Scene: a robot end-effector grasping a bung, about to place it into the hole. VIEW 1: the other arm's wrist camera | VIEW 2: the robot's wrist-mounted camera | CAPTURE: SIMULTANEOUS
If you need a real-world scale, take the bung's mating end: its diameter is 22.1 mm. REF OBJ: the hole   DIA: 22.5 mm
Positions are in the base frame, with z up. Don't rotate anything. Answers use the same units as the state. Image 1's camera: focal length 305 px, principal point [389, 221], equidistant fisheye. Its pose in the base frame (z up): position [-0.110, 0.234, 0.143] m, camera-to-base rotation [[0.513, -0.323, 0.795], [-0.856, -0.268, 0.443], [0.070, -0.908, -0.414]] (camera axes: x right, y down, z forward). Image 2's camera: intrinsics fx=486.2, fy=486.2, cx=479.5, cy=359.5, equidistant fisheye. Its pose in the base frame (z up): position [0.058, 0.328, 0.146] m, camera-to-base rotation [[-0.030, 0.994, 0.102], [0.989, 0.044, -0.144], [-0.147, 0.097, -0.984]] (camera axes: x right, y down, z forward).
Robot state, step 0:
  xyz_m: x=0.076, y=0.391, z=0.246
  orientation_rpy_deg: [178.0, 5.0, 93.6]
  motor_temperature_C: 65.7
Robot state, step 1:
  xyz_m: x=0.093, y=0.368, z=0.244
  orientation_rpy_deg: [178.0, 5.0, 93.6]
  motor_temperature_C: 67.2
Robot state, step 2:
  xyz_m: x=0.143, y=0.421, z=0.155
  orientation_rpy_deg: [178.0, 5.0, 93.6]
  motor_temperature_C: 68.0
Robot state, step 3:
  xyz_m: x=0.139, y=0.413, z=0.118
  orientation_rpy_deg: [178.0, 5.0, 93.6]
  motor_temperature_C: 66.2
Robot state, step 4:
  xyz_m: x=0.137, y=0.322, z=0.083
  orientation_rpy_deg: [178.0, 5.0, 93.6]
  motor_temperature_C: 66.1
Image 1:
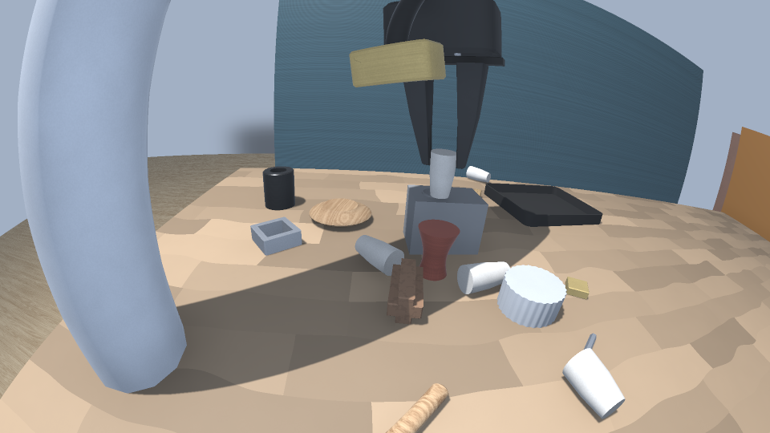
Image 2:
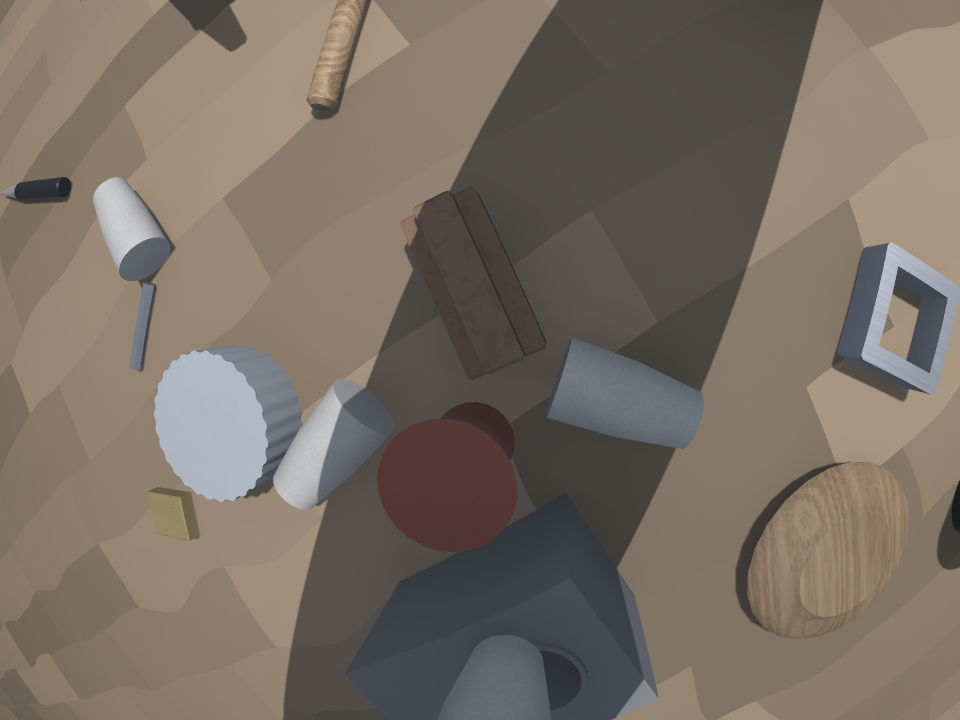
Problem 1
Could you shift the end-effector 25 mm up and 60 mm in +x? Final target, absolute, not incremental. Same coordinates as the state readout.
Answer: x=0.197, y=0.322, z=0.108
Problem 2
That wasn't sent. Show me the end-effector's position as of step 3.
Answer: x=0.139, y=0.413, z=0.118
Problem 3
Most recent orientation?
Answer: [178.0, 5.0, 93.6]
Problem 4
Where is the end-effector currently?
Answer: x=0.137, y=0.322, z=0.083
